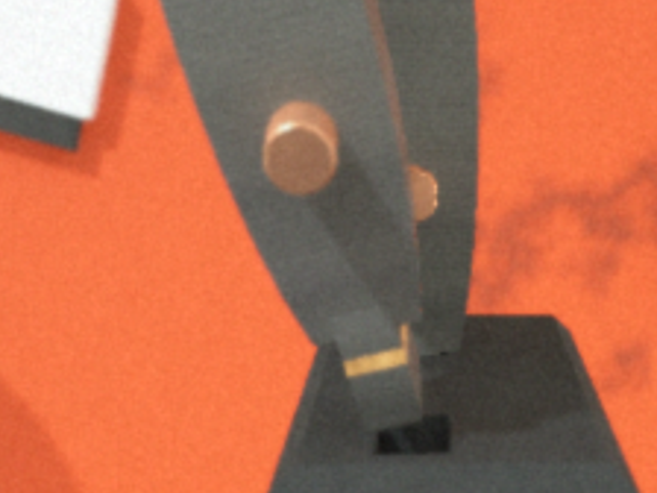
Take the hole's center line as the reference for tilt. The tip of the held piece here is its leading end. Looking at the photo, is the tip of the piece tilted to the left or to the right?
To the right.
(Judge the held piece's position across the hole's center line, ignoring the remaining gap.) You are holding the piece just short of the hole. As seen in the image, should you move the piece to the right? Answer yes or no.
Yes
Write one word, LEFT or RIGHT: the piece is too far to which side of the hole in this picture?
LEFT
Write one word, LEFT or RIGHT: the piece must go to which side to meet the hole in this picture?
RIGHT
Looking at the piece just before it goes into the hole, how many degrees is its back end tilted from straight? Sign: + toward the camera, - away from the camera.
+13°
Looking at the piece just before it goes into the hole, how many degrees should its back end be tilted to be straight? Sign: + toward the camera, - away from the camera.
-13°
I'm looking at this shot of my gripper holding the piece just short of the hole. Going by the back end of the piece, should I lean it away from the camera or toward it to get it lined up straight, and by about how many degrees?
Away from the camera, 13°
